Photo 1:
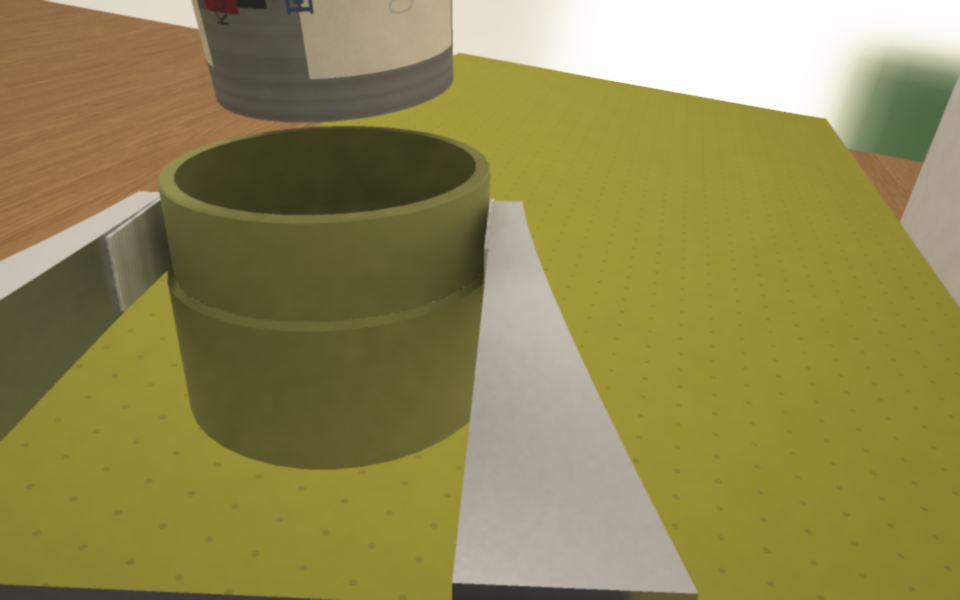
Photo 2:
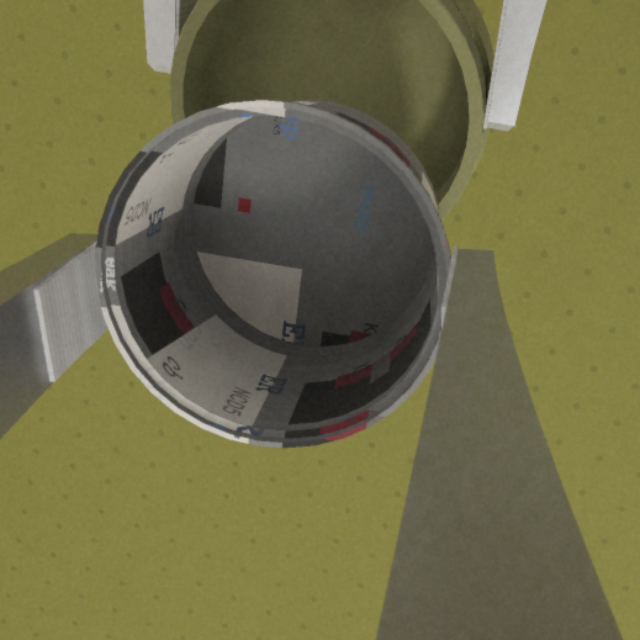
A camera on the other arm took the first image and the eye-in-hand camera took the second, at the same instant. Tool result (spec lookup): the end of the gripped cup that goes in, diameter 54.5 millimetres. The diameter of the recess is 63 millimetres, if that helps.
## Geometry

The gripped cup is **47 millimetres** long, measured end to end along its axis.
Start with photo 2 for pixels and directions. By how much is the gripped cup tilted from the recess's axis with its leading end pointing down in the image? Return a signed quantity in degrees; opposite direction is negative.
+5.5
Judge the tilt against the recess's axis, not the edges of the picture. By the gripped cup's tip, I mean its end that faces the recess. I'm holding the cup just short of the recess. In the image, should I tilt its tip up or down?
Up
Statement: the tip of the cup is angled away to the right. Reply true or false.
false
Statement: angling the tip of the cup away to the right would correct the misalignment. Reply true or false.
true
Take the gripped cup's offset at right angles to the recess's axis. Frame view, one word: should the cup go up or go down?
up
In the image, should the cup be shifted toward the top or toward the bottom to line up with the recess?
Toward the top
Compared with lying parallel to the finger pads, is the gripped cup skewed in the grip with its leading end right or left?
Left
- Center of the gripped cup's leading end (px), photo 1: [336, 83]
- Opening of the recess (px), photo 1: [329, 164]
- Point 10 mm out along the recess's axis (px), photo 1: [326, 117]
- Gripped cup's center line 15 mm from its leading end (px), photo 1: [328, 15]
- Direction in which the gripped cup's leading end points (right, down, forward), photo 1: [0.03, 0.85, 0.53]
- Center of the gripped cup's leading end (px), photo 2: [315, 230]
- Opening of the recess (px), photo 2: [325, 115]
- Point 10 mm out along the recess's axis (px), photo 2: [316, 123]
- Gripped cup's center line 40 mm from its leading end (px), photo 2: [282, 274]
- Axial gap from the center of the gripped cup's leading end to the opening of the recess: 13.0 mm
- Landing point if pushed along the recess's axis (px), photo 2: [326, 213]
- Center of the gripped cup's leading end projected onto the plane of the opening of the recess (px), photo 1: [340, 138]
